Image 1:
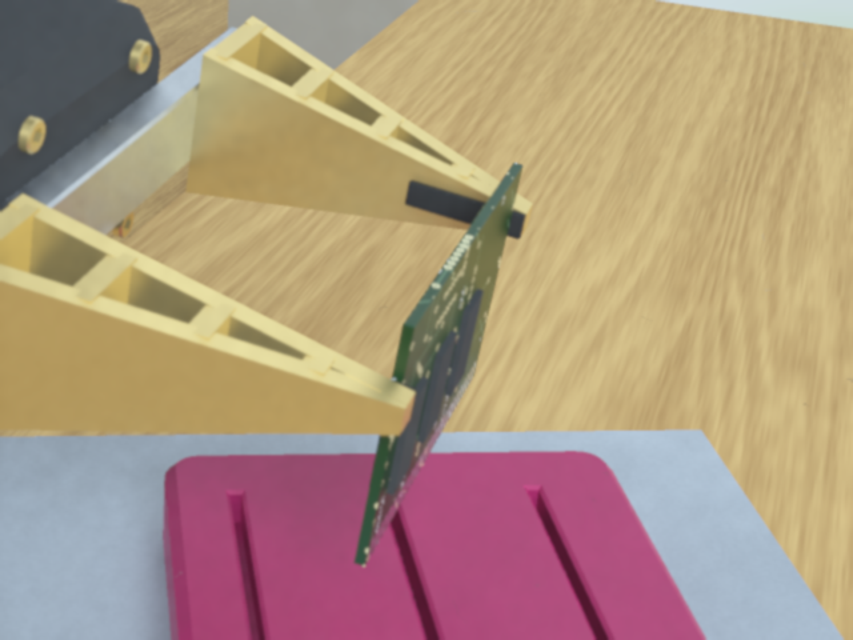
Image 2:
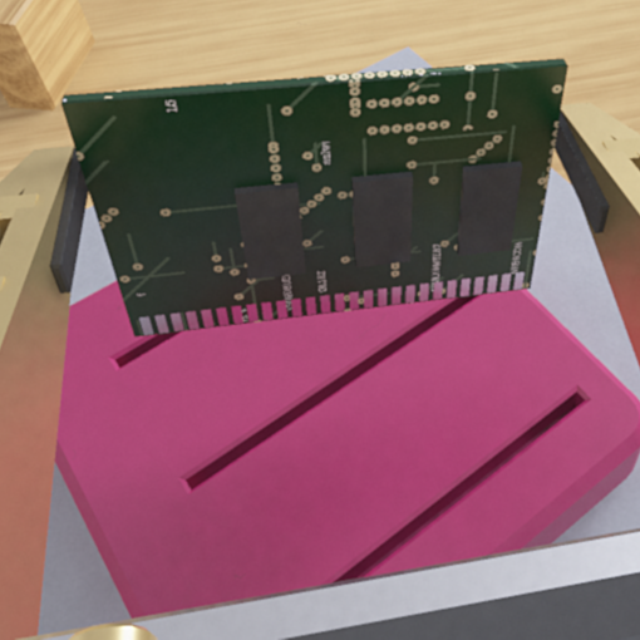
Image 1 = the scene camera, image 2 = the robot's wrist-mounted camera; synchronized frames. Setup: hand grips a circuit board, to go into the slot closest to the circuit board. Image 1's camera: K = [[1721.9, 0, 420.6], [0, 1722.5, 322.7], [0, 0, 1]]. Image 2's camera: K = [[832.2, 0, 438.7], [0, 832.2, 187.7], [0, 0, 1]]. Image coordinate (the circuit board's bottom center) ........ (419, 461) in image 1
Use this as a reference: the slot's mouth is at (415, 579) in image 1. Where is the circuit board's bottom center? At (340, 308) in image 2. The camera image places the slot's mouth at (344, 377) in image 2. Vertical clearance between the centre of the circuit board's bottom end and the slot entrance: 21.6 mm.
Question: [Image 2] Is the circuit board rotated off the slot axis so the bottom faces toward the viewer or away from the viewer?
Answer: toward
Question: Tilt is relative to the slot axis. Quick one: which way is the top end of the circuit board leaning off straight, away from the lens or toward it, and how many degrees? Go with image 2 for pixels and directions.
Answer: Away from the lens, 7°
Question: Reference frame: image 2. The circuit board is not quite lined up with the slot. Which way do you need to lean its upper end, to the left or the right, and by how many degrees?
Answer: To the left, 5°
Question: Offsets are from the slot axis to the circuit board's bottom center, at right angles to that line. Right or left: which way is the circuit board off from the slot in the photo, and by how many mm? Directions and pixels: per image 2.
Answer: Right, 1 mm
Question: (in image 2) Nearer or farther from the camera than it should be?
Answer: nearer
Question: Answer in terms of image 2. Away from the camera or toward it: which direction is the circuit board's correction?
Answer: Away from the camera.
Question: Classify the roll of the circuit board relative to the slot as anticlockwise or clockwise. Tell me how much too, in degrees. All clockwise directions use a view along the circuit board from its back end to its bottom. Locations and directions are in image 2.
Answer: 27 deg clockwise
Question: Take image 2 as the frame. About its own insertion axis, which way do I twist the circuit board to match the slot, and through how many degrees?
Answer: Counterclockwise, through 27 degrees.
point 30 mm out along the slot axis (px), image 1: (432, 409)
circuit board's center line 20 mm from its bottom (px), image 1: (443, 350)
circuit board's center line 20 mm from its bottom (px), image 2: (334, 204)
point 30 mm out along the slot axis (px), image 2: (322, 271)
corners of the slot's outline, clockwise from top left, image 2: (186, 476), (472, 285), (480, 292), (192, 487)
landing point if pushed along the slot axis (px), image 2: (354, 381)
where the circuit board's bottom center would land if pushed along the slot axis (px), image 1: (407, 583)
